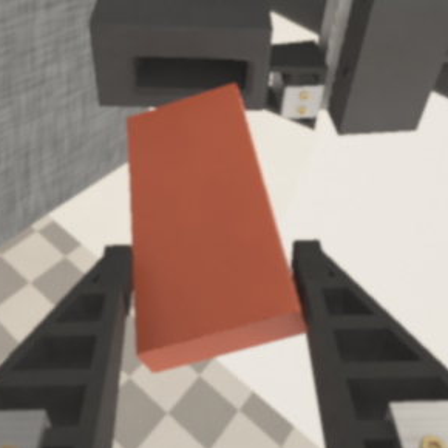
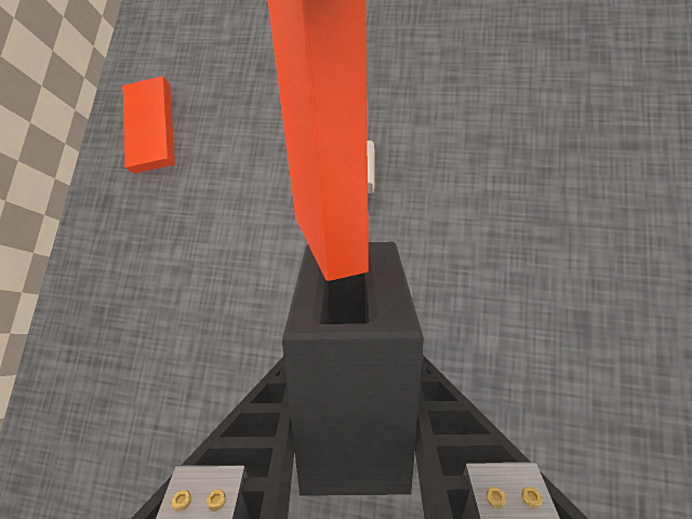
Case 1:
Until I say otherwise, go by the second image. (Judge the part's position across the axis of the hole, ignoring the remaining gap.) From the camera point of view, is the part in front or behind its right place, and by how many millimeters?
Behind, 1 mm
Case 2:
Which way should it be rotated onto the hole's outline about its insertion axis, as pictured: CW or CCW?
CW
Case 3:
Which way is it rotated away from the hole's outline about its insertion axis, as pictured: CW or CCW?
CCW
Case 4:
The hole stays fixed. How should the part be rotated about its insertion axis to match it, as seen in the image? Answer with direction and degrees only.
clockwise 18.6 degrees
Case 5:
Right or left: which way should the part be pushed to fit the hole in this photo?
It should be pushed to the right.
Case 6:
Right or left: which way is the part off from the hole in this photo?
It's off to the left.
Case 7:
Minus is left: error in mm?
-5 mm
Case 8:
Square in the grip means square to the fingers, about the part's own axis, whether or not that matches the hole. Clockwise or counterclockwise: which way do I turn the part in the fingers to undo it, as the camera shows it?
clockwise
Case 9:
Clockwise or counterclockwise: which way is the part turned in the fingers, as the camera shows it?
counterclockwise
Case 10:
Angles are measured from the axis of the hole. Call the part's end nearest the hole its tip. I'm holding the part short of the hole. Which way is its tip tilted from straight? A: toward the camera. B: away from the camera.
B
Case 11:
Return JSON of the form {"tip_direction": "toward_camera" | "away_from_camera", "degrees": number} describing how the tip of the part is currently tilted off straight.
{"tip_direction": "away_from_camera", "degrees": 8.3}
